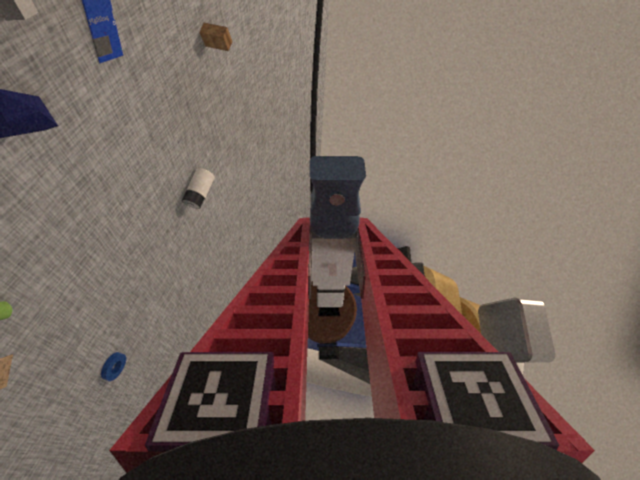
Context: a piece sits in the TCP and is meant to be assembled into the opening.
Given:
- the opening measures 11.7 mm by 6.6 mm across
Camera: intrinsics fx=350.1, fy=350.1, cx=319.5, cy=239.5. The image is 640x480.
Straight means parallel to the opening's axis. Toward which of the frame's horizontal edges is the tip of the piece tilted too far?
Toward the bottom edge
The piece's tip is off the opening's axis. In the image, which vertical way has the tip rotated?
Down
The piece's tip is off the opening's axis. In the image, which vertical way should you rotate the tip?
Up
